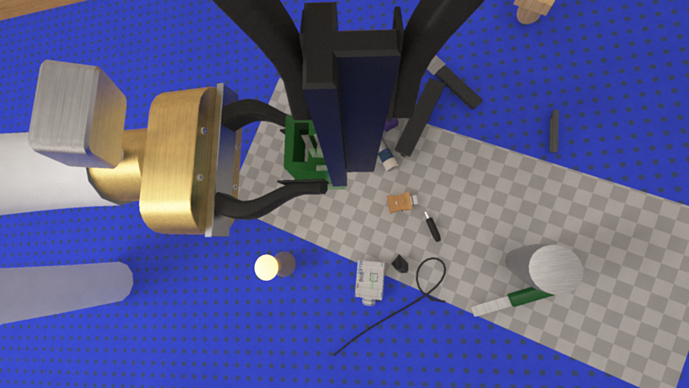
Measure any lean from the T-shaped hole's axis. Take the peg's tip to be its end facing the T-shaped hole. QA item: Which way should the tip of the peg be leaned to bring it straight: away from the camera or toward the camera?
The tip should be leaned 3° away from the camera.
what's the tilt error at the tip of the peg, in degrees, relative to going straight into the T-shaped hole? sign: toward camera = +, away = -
+3°
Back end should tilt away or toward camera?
toward
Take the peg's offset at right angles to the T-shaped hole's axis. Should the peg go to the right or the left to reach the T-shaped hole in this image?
The left
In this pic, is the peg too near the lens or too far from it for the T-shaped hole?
Too near
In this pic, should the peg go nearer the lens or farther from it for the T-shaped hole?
Farther
